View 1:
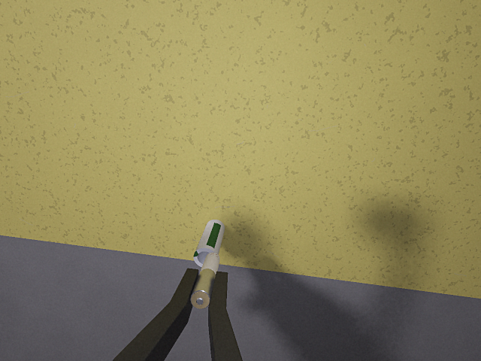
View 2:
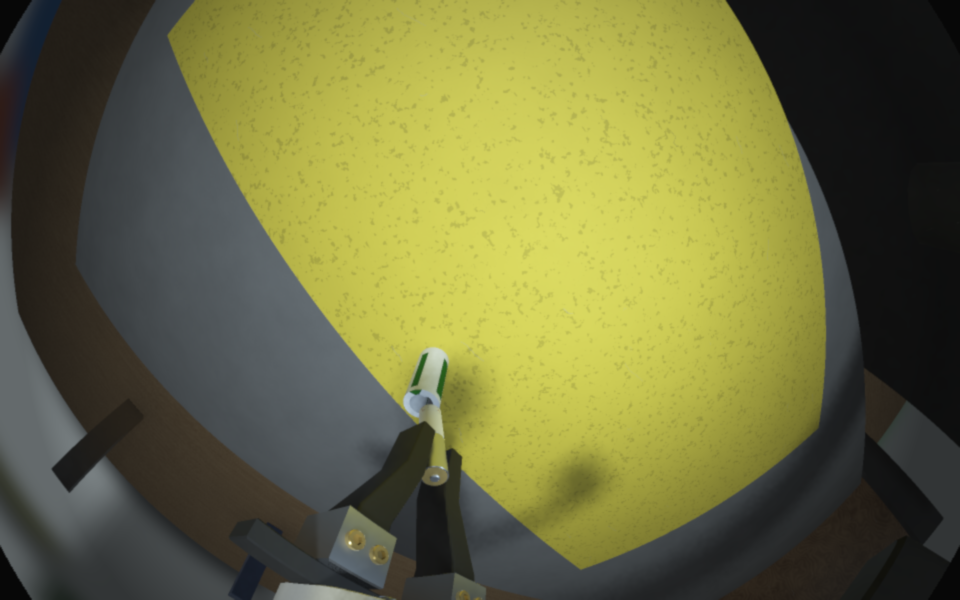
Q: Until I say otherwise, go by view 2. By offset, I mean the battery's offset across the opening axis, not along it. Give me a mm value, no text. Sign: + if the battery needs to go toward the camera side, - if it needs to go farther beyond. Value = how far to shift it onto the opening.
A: 3.0
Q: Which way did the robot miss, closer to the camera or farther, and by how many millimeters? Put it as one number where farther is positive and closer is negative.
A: +3.0 mm
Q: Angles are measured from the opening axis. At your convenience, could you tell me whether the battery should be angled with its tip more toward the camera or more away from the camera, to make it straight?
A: Toward
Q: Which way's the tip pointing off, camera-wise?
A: Away from the camera.
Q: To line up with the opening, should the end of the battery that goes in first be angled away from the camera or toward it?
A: toward
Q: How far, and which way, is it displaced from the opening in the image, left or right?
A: 5.0 mm right
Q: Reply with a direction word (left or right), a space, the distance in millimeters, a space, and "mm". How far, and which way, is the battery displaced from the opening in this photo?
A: right 5.0 mm
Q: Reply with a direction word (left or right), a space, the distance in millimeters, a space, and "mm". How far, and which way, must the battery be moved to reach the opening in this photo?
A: left 5.0 mm
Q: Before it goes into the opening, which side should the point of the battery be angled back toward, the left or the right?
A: It should be angled back toward the right.
